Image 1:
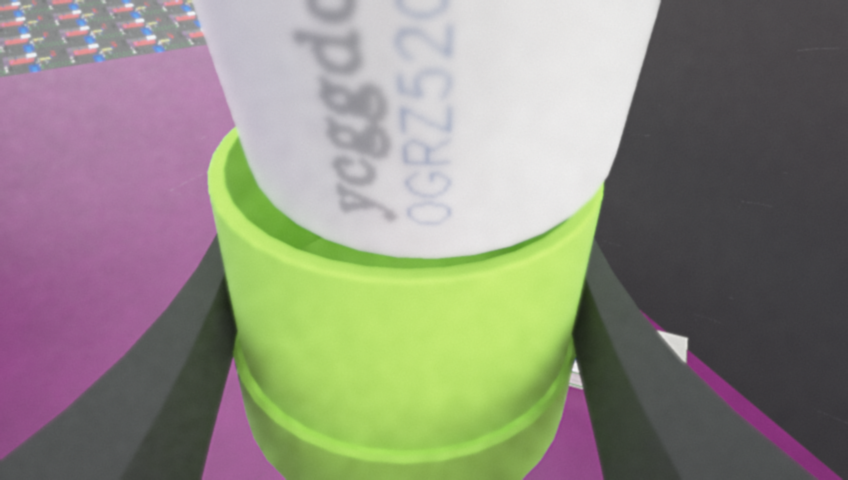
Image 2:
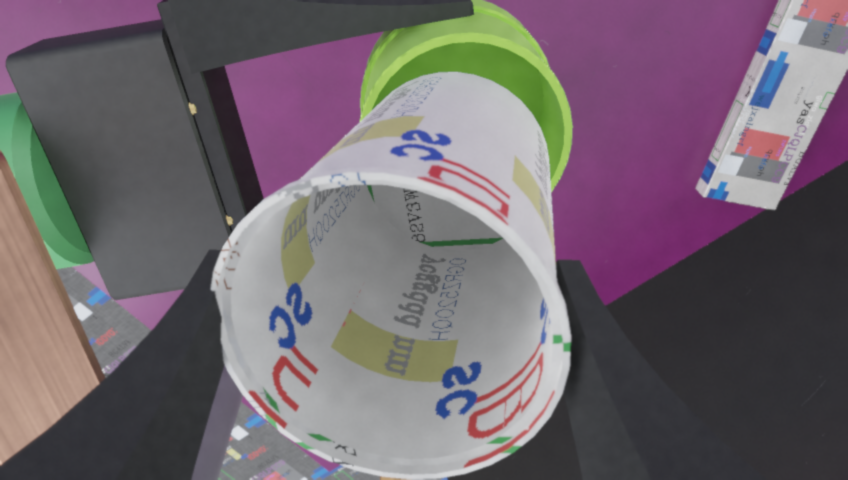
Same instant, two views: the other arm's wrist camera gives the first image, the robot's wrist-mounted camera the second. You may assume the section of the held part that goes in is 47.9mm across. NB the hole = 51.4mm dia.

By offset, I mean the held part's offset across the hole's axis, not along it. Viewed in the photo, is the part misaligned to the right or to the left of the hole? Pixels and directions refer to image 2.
Left
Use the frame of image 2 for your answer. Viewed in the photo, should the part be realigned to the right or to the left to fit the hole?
Right
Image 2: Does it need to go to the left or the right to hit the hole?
right
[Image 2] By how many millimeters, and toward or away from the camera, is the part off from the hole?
2.7 mm away from the camera.
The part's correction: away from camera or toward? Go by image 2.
Toward the camera.
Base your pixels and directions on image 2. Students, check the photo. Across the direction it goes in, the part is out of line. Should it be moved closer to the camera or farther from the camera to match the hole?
Closer
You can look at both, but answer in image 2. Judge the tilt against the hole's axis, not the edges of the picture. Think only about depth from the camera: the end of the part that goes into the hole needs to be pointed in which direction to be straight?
Toward the camera
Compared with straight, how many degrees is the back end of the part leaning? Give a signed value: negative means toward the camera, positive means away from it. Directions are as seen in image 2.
-4°
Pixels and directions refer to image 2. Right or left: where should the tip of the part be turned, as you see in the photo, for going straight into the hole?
left
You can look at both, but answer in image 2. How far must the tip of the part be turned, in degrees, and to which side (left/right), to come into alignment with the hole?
11 degrees, left
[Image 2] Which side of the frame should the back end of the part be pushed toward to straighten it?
Right
